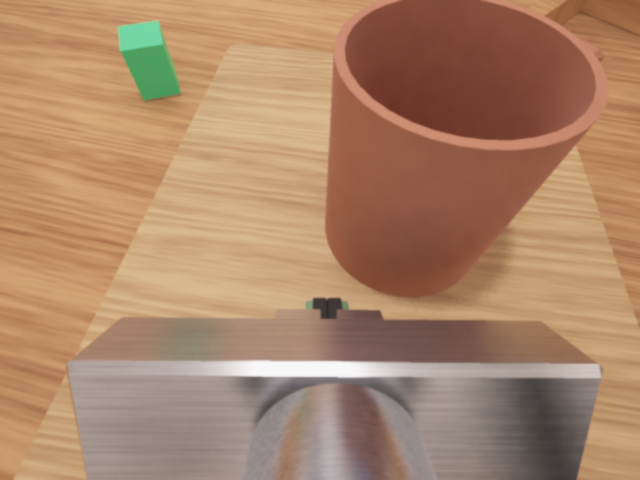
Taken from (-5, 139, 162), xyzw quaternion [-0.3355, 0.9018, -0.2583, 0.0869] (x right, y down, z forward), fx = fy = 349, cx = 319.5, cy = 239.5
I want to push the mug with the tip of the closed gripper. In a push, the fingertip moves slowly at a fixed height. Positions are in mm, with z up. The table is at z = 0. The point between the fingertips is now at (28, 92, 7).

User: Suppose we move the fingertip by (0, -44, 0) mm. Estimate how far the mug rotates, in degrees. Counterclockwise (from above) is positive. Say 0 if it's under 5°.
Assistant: 0

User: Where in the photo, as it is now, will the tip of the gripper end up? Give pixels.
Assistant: (381, 249)
